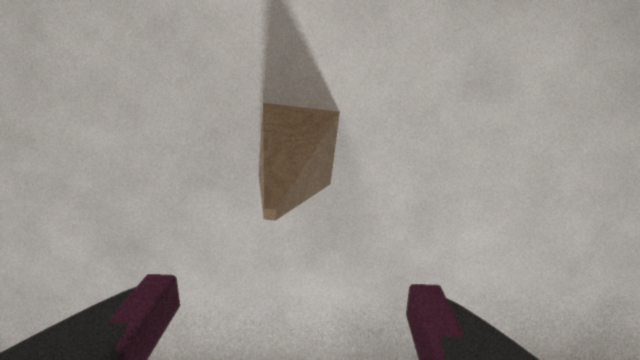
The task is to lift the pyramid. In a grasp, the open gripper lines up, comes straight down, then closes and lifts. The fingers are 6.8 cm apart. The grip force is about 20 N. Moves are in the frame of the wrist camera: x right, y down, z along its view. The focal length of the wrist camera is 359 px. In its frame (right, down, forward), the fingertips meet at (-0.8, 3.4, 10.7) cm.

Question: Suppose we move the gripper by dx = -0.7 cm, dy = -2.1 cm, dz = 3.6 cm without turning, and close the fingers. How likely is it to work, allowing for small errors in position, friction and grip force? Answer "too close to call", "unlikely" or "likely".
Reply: likely

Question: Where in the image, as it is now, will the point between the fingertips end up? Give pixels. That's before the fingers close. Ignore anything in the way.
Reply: (280, 213)
